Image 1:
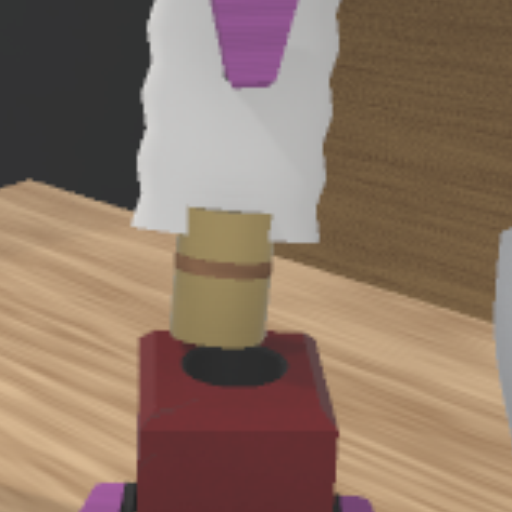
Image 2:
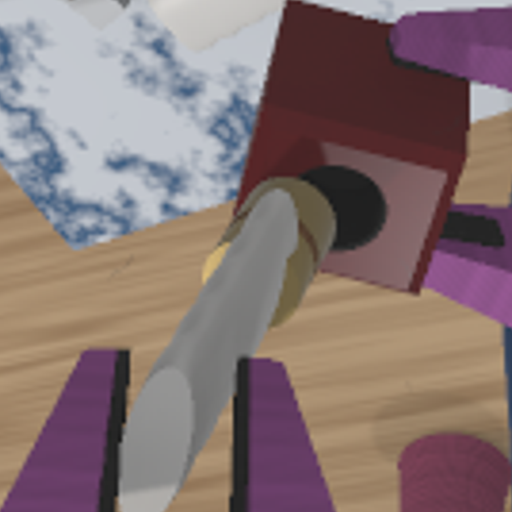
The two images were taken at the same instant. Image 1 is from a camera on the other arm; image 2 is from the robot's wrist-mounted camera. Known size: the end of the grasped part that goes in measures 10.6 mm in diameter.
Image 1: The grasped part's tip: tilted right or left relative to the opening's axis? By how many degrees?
3° left
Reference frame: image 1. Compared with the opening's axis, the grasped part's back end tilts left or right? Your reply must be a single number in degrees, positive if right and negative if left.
3
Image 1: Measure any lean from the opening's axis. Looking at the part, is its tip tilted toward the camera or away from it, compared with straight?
toward
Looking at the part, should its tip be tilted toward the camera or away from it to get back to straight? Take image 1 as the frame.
away
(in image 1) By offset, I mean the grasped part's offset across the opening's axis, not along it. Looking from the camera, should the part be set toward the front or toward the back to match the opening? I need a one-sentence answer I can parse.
It should be set toward the front.
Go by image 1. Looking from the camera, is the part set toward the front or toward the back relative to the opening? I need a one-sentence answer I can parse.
It is set toward the back.
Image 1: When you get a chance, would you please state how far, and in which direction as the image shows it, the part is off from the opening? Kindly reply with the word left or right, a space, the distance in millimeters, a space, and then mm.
left 2.1 mm
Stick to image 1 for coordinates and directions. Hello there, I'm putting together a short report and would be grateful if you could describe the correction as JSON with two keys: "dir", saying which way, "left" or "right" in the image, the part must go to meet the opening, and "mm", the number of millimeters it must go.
{"dir": "right", "mm": 2.1}
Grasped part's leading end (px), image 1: (216, 337)
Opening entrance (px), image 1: (234, 364)
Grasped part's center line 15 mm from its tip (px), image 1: (229, 204)
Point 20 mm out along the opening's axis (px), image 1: (241, 190)
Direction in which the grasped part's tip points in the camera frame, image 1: [-0.11, 0.98, 0.19]
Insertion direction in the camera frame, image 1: [-0.08, 0.92, 0.39]
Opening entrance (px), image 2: (334, 209)
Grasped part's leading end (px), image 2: (291, 218)
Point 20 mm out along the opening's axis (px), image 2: (318, 323)
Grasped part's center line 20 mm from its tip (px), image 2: (235, 311)
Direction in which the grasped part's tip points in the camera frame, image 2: [0.27, -0.45, 0.85]
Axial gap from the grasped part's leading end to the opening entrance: 1.2 mm
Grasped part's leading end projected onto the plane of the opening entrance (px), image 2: (292, 211)
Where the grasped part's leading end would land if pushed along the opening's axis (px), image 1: (216, 346)
